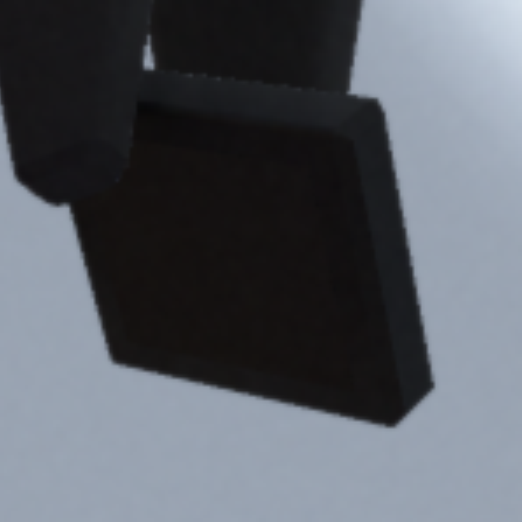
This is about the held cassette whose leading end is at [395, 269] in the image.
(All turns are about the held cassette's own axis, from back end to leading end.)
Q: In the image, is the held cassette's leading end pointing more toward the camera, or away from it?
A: Toward
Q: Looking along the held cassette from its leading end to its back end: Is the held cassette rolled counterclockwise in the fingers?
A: No
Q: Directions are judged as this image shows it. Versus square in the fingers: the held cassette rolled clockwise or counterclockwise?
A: Clockwise
